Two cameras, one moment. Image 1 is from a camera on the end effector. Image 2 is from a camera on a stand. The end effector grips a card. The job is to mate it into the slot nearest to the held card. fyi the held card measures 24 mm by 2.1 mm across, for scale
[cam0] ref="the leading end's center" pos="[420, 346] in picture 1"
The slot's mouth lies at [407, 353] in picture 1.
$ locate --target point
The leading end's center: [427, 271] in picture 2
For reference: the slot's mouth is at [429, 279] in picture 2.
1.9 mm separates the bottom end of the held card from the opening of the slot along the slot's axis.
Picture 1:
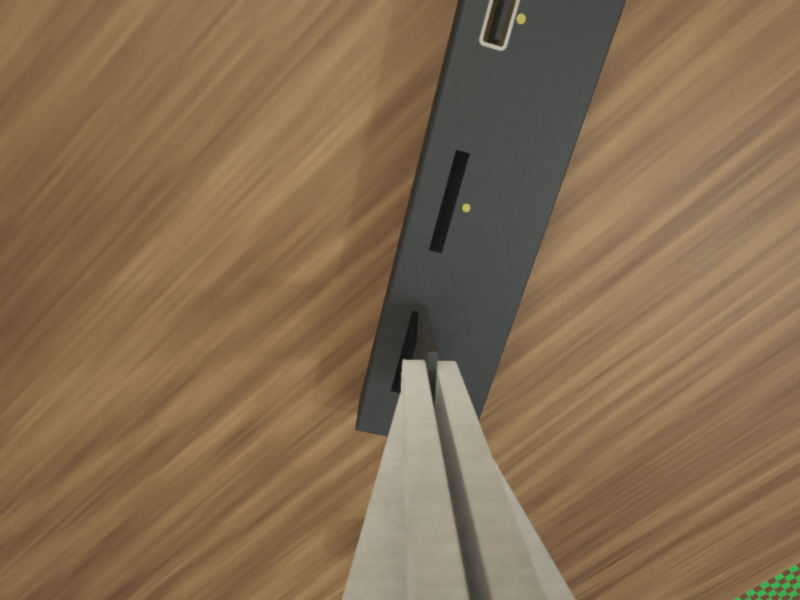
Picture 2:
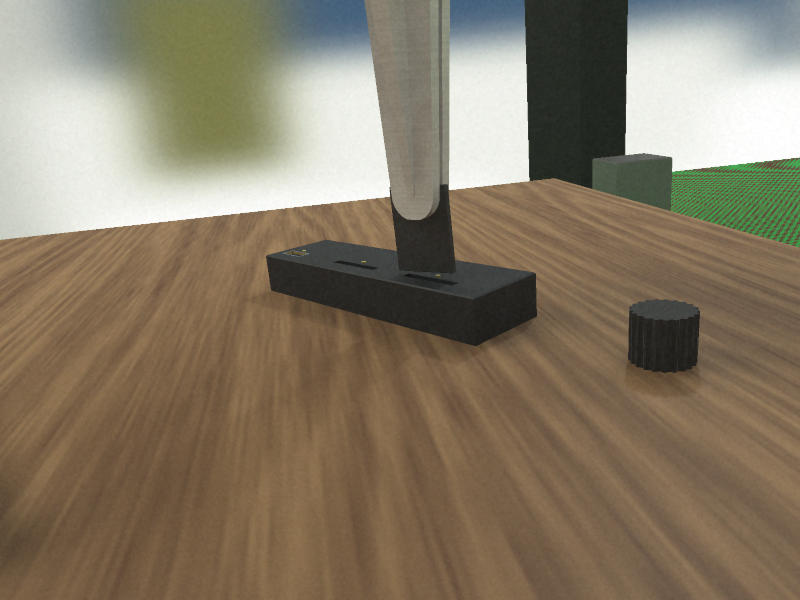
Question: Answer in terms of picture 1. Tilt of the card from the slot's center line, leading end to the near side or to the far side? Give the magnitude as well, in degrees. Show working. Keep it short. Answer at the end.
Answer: If it were straight, the card would be seen about 25° from end-on
It's seen about 23° from end-on
Its back end leans 25 - 23 = 2° to the near side, so its leading end points to the far side
Answer: far side, 2°
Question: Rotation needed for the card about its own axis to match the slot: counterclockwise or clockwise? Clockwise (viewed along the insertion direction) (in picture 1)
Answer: clockwise
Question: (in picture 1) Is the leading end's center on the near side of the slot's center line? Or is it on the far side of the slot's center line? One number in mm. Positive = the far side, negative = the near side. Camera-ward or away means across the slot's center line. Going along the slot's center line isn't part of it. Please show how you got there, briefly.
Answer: Picture 1: leading end at [420, 346], slot at [407, 353]
Picture 2: leading end at [427, 271], slot at [429, 279]
Let g be the gap along the axis, d the offset away from picture 1's camera, and s the offset to the right in picture 1
s ≈ 3.8 mm
In picture 1 it looks -1.7 mm out along the axis: 0.43 g + 0.9 d - 0.03 s = -1.7
In picture 2 it looks 3.0 mm out along the axis: 0.96 g - 0.11 d + 0.25 s = 3.0
Solving: g = 1.8 mm, d = -2.6 mm
Answer: -2.6
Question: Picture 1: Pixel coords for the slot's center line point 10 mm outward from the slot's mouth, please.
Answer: [408, 370]
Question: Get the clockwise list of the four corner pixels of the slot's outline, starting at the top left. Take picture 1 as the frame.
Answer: [412, 310], [424, 313], [402, 393], [390, 391]
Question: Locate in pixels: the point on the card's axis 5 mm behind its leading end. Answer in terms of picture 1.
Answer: [421, 353]
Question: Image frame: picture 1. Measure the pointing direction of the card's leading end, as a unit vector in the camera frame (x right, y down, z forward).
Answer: [-0.02, -0.28, 0.96]
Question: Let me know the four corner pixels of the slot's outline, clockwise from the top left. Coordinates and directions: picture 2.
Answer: [402, 275], [408, 273], [458, 282], [452, 285]
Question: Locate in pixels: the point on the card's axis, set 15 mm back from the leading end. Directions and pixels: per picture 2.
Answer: [422, 231]
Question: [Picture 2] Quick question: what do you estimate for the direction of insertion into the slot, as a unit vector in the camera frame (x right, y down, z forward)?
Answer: [0.09, 0.95, 0.30]
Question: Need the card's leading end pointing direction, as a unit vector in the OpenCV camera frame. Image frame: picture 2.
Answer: [0.12, 0.95, 0.28]
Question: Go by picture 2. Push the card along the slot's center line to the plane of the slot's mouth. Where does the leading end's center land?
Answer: [427, 276]
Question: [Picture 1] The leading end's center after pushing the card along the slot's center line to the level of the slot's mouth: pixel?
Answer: [419, 343]
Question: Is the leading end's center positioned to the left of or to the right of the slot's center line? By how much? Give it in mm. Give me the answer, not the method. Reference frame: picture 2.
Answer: left, 0.8 mm
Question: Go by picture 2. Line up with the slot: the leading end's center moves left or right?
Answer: right
